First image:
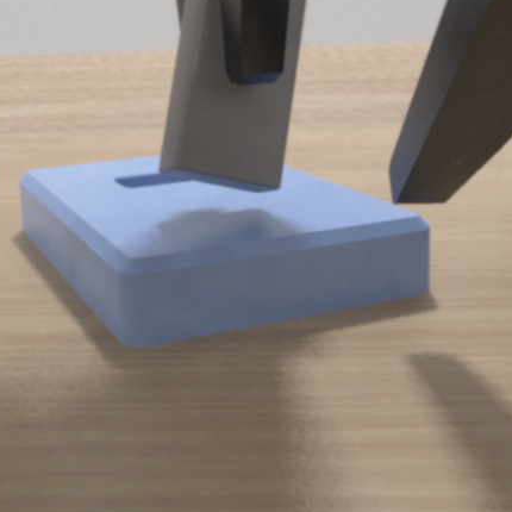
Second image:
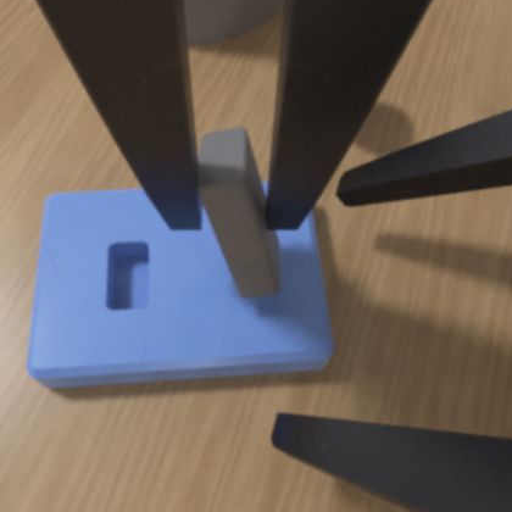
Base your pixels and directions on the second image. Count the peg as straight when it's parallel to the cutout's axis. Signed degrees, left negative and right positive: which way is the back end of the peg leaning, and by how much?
-12°
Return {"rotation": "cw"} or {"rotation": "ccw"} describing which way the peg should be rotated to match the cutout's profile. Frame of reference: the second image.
{"rotation": "ccw"}
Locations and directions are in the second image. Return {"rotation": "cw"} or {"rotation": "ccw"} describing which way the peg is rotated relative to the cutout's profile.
{"rotation": "cw"}
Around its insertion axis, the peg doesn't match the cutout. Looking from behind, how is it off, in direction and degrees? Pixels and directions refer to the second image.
Clockwise by 4°
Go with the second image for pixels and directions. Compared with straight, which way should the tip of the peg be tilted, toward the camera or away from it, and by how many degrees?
Away from the camera, 19°
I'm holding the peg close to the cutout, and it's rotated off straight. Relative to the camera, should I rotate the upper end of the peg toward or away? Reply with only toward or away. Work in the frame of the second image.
toward
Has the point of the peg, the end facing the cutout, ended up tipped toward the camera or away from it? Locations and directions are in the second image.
Toward the camera
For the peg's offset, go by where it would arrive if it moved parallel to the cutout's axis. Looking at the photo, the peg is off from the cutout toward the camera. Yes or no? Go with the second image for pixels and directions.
Yes
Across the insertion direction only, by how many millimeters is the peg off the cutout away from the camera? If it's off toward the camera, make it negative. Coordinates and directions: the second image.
-6 mm
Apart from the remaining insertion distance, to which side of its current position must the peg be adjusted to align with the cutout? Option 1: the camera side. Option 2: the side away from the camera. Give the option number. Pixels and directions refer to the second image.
2
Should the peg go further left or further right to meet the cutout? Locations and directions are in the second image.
left
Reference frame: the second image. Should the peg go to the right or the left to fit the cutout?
It should go to the left.
